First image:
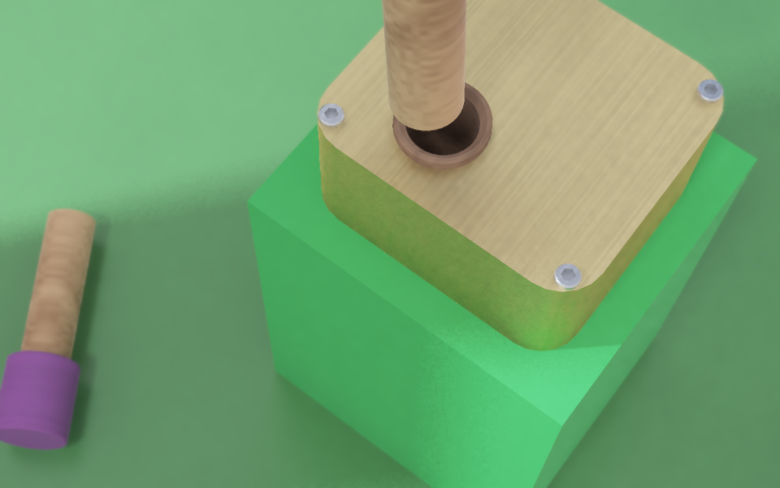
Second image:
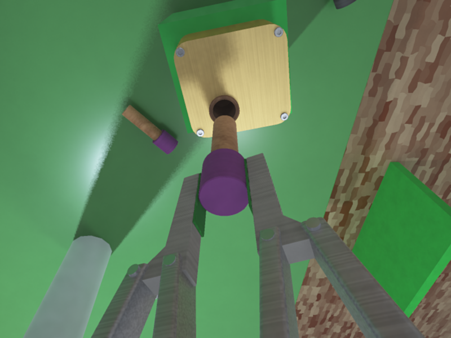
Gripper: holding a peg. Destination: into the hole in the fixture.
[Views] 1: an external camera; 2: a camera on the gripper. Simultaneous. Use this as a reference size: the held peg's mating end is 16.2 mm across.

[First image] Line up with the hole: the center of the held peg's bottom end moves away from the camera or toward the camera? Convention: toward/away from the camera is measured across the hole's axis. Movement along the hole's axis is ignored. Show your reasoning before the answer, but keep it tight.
The first image: tip at (426, 98), hole at (442, 118)
The second image: tip at (224, 126), hole at (224, 111)
Let g be the gap along the axis, d the offset away from the first image's camera, and s the offset to the right in the first image
s ≈ -4.1 mm
In the first image it looks 3.9 mm out along the axis: 0.5 g + 0.86 d + 0.01 s = 3.9
In the second image it looks 9.8 mm out along the axis: 0.36 g - 0.8 d - 0.49 s = 9.8
Solving: g = 13.9 mm, d = -3.5 mm
So: Away
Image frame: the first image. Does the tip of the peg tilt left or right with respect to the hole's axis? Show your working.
Tip at (426, 98)
30 mm back along its center line: (424, 12)
If it were straight, that would be at (433, 18)
The difference has a component of 9.7 px left
At about 5.18 px/mm, that's 9.7 / 5.18 = 1.9 mm
Its tail end leans asin(1.9 / 30) = 4° that way, so its tip points right
So: Right
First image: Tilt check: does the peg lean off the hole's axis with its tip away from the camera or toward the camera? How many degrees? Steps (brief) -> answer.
If it were straight, the peg would be seen about 31° from end-on
It's seen about 33° from end-on
Its tail end leans 33 - 31 = 2° away from the camera, so its tip points toward the camera
So: 2° toward
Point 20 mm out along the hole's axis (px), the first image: (448, 71)
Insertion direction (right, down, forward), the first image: [-0.02, 0.42, 0.91]
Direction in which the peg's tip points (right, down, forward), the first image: [0.04, 0.45, 0.89]
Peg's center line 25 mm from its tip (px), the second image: (224, 143)
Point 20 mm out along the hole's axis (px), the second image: (226, 122)
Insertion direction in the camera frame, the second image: [-0.07, -0.54, 0.84]
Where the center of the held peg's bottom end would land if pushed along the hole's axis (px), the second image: (223, 118)
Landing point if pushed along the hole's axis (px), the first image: (423, 130)
